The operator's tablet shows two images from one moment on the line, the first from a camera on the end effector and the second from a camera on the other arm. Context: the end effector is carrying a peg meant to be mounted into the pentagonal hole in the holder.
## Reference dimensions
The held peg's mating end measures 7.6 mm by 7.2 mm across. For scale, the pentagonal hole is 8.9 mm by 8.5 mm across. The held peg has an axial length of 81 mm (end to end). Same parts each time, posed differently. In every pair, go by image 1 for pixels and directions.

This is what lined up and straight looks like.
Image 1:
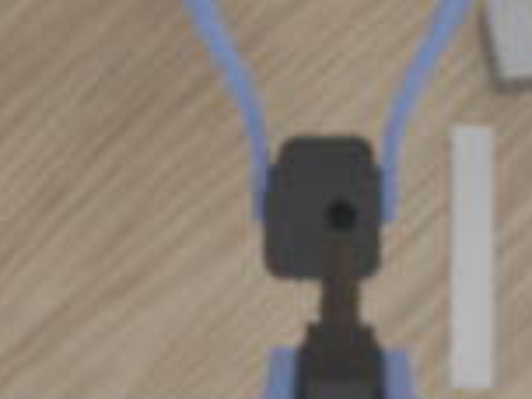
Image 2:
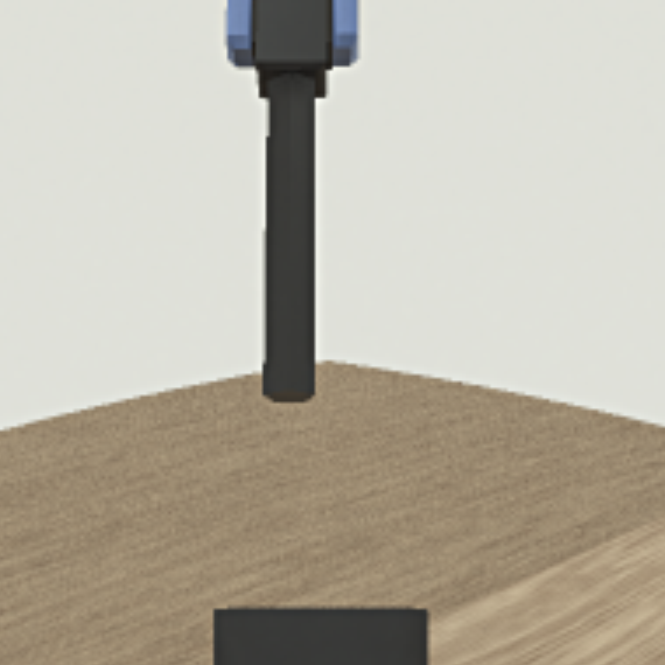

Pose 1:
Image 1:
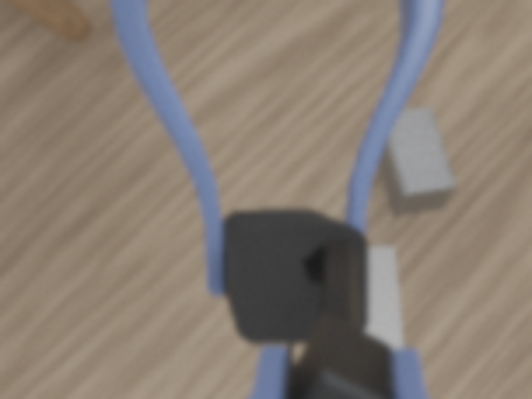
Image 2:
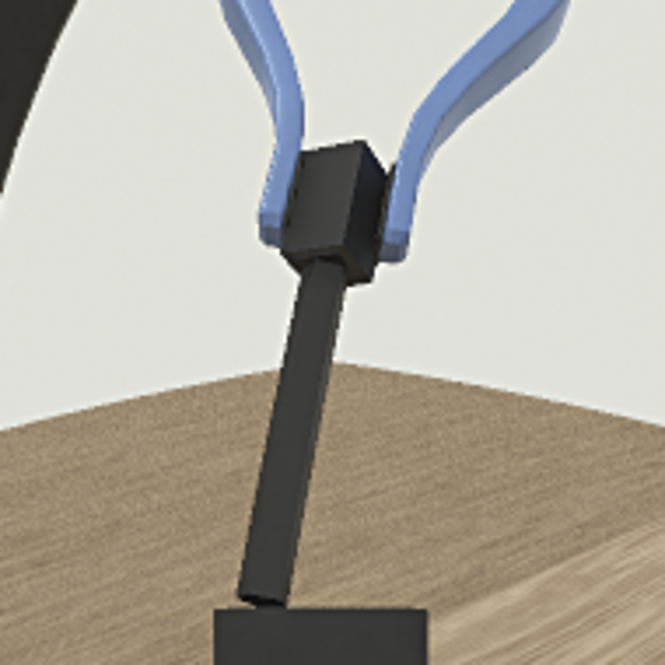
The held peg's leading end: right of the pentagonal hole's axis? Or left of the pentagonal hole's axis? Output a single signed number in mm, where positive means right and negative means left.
4
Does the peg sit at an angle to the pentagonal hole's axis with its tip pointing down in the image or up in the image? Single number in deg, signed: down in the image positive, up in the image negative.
-11
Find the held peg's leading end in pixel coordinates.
(339, 253)
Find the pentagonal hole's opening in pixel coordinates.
(322, 266)
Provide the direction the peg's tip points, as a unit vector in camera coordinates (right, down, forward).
[-0.02, -0.39, 0.92]
